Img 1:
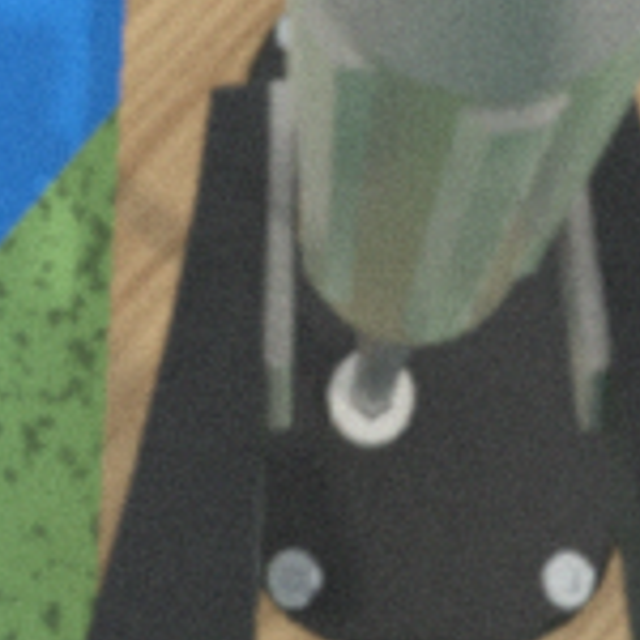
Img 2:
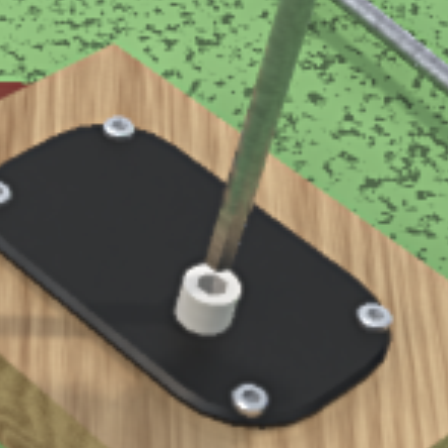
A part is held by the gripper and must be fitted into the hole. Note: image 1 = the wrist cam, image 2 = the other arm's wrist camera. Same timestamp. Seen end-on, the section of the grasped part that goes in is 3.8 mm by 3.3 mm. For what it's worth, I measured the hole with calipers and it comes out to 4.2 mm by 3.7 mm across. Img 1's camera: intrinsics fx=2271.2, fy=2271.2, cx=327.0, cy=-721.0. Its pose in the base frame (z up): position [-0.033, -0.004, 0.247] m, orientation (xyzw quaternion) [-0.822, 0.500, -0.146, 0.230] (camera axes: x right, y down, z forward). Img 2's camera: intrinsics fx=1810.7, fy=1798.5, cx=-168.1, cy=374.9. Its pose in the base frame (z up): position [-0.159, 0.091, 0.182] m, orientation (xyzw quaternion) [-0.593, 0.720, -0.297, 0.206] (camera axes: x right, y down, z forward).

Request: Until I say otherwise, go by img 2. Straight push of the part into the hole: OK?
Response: Yes. It's lined up and straight, so guide it straight in.
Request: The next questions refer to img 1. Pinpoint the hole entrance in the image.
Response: x=371, y=395
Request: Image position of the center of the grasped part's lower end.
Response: x=372, y=391
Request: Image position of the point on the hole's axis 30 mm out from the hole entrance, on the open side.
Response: x=381, y=354
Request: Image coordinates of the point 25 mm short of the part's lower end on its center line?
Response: x=380, y=357
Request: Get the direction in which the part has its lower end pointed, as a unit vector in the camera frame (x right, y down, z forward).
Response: [-0.01, 0.52, 0.85]
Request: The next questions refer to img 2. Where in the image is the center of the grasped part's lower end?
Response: x=218, y=263
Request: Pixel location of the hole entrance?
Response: x=212, y=284
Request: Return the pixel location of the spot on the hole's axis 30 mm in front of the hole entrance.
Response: x=267, y=99
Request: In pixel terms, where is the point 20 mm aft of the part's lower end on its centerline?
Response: x=255, y=142
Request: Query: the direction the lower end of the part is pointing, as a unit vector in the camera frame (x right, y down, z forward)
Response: [-0.06, 0.67, 0.74]
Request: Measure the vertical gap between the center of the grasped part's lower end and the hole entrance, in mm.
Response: 4 mm
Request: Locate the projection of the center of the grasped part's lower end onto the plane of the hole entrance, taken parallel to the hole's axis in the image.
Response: x=212, y=284
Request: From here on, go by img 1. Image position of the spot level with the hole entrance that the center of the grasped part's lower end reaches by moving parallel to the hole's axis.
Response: x=371, y=395
